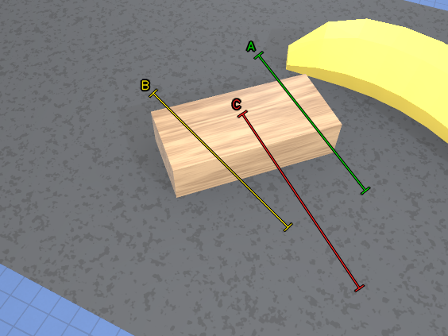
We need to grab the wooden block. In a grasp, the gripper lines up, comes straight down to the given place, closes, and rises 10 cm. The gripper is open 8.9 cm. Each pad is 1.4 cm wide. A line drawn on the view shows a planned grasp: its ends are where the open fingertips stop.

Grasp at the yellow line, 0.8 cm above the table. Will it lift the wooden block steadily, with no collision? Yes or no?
Yes
